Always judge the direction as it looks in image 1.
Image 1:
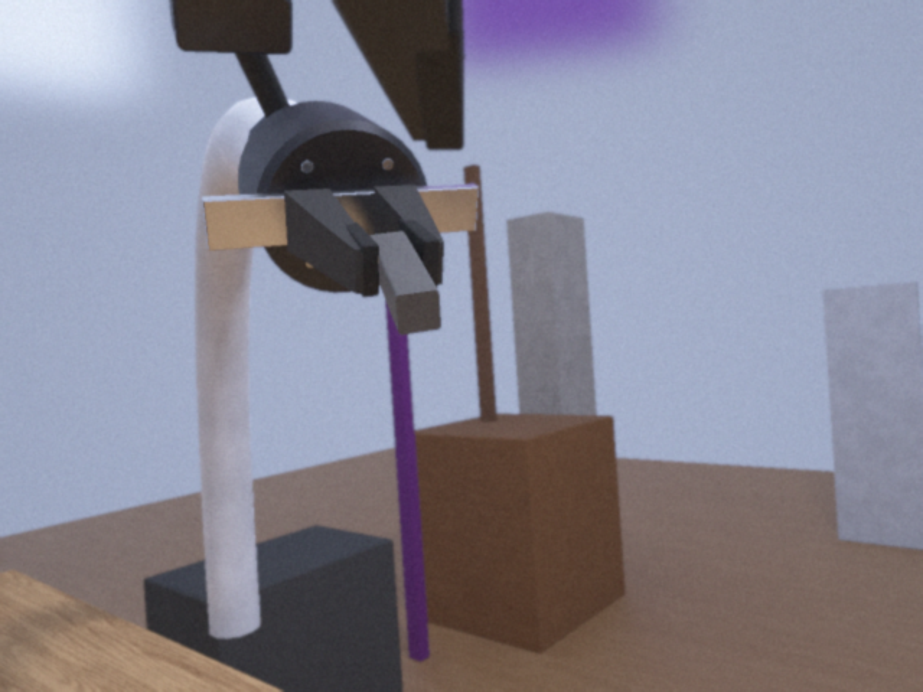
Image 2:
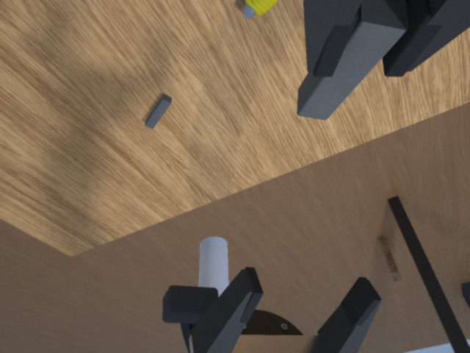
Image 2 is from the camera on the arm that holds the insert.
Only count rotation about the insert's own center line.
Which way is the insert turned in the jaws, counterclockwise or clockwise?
counterclockwise
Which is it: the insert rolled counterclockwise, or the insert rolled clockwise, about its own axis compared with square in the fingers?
counterclockwise
